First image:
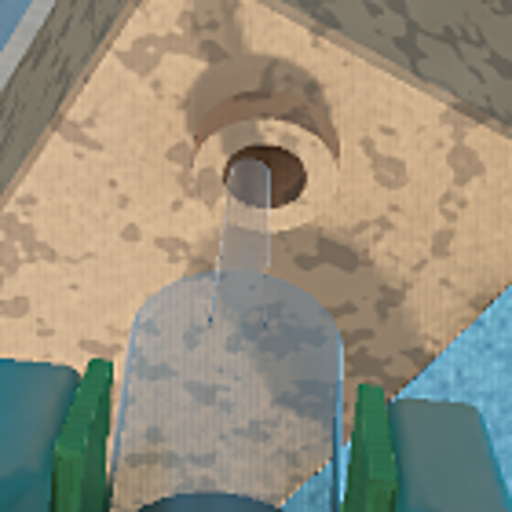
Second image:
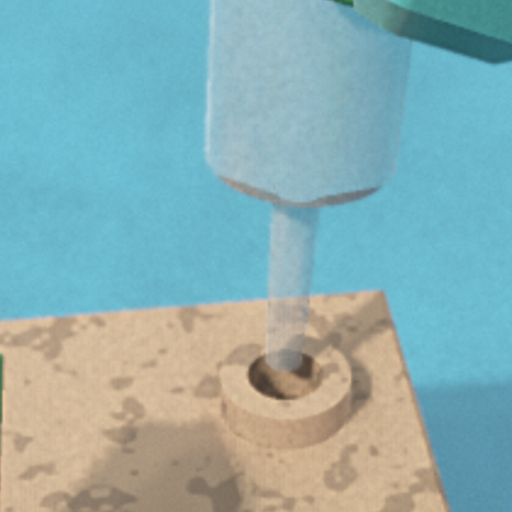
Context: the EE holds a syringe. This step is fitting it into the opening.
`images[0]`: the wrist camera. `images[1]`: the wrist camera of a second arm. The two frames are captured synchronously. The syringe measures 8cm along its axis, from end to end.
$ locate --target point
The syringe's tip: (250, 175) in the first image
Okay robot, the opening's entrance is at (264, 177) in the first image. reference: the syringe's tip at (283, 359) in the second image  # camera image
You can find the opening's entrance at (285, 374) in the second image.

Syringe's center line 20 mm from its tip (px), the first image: (234, 357)
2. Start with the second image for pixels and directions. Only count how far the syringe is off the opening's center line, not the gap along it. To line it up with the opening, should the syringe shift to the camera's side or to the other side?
the camera's side
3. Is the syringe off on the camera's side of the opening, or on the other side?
the other side
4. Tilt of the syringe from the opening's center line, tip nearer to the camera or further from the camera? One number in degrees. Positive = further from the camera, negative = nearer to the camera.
-2
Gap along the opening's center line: 1 mm
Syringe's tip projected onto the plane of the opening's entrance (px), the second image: (283, 365)
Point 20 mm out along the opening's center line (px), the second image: (288, 169)
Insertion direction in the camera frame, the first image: [0.09, -0.75, 0.65]
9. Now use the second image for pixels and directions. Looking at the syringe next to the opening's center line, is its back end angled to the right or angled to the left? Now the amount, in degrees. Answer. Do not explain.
Right, 3°
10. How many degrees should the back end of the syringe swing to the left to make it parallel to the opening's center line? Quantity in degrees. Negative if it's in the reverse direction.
3
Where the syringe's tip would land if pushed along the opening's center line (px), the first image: (251, 170)
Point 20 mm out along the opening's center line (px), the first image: (246, 371)
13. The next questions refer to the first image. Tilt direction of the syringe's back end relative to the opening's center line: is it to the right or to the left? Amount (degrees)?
0°
